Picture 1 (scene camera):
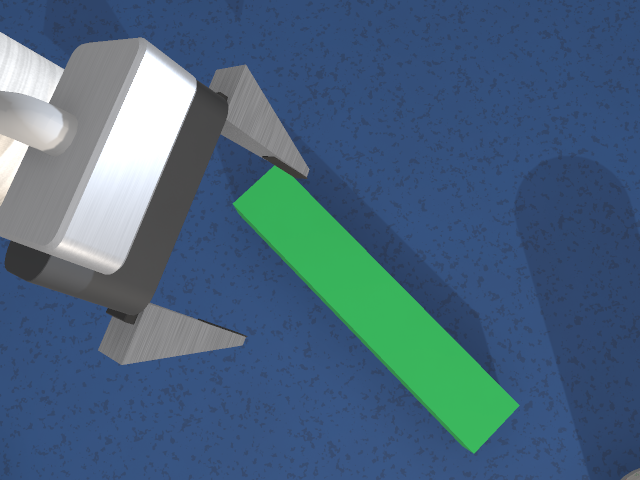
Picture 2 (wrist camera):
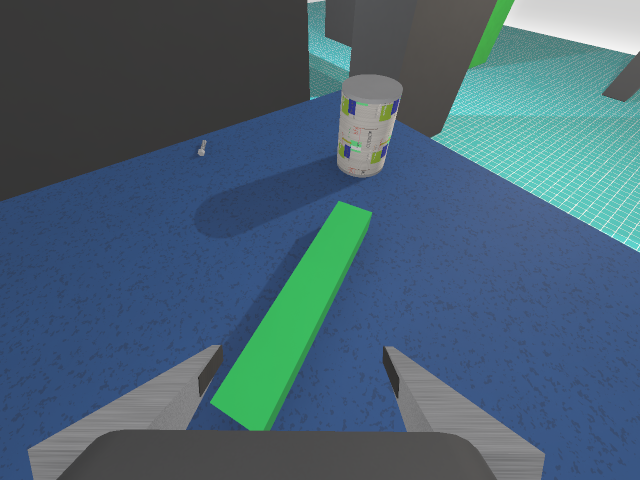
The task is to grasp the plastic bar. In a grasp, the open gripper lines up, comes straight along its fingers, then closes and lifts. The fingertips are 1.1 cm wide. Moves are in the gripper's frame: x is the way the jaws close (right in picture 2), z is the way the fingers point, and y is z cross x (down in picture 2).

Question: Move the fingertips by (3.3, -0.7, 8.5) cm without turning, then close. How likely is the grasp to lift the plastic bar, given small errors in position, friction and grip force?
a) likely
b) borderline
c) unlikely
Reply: c

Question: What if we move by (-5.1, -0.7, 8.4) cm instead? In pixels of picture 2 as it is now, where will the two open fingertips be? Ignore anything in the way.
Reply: (204, 291) and (307, 292)

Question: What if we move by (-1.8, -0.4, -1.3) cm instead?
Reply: (180, 359) and (356, 361)
